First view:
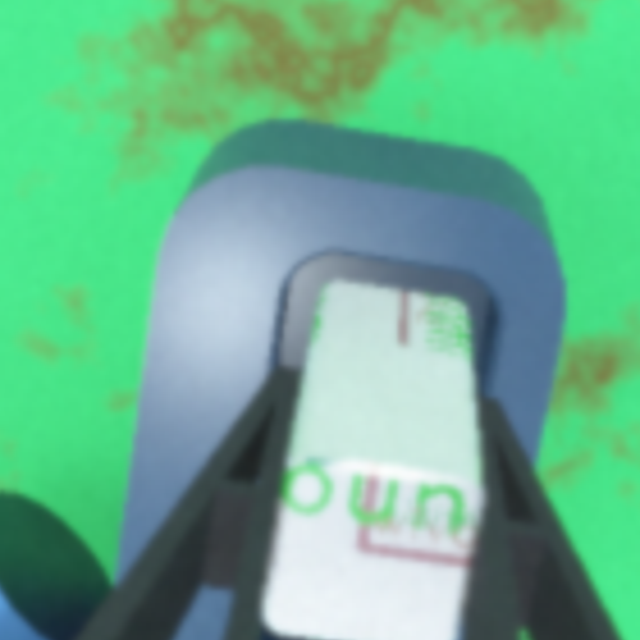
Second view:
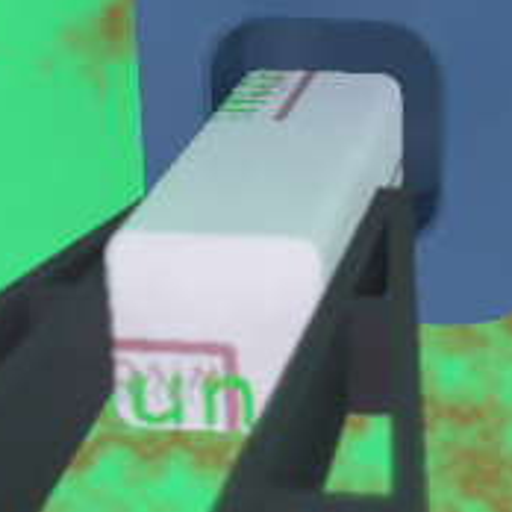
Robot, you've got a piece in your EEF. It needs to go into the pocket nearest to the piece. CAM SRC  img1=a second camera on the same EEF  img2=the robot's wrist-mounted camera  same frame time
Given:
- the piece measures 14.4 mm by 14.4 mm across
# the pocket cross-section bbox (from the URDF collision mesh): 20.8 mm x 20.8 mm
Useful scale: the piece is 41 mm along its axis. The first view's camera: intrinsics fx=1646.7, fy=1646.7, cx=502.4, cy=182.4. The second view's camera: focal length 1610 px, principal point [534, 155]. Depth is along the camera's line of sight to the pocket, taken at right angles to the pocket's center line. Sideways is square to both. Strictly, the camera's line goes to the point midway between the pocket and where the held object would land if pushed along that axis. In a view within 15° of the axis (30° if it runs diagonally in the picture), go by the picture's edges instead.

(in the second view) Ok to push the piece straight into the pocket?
Yes. It's lined up and straight, so slide it straight in.
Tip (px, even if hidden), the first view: [384, 358]
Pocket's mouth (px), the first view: [382, 366]
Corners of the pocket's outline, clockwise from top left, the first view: [292, 249], [506, 282], [469, 478], [261, 448]
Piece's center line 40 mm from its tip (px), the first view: [373, 550]
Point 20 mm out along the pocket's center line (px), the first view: [377, 450]
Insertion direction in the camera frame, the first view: [-0.05, -0.25, 0.97]
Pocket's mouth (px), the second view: [323, 136]
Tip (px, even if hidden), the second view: [323, 146]
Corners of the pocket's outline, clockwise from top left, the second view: [206, 21], [438, 29], [436, 247], [215, 238]
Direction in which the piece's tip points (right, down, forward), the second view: [0.05, -0.31, 0.95]
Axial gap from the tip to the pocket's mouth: 0.2 mm
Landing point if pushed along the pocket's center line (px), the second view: [323, 146]
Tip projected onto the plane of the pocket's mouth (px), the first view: [384, 357]
